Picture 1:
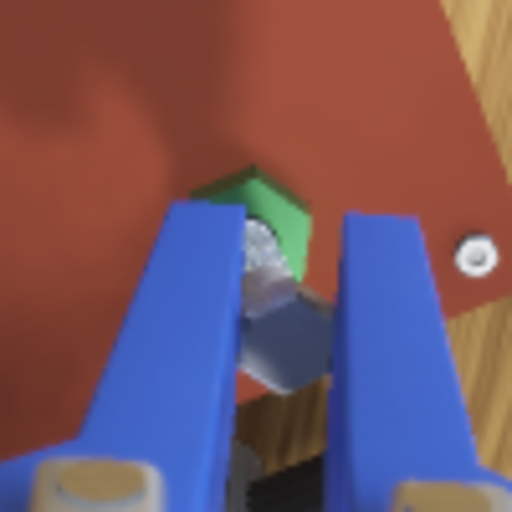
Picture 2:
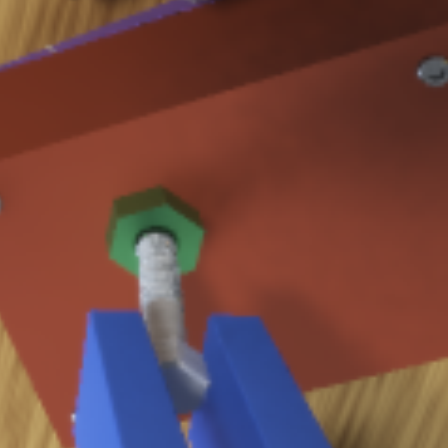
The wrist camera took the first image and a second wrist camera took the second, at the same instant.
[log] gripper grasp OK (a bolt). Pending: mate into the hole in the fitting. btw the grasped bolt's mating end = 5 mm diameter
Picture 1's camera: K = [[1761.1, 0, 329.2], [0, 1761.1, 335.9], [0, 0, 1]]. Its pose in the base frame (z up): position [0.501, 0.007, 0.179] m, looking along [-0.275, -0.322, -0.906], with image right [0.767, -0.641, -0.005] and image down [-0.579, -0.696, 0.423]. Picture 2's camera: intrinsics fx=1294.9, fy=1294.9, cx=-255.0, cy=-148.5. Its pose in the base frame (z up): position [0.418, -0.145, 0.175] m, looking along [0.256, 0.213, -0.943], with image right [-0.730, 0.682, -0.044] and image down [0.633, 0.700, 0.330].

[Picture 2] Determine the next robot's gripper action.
Tilt the bolt's tail end 6° right, pivoting on its tip. Then push it straight in.
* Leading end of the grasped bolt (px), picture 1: (247, 244)
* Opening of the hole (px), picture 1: (247, 244)
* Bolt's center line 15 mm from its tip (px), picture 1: (271, 301)
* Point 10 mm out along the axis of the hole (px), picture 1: (251, 284)
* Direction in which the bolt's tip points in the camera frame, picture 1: [-0.18, -0.37, 0.91]
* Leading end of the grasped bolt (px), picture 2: (156, 247)
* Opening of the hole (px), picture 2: (156, 244)
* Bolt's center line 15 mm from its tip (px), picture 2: (164, 328)
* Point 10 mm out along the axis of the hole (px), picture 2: (169, 296)
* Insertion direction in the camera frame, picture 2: [0.13, -0.36, 0.92]
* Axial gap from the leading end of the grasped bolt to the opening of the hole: 0 mm
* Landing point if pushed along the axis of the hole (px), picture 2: (156, 245)
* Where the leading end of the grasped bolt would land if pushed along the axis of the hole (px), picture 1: (247, 242)
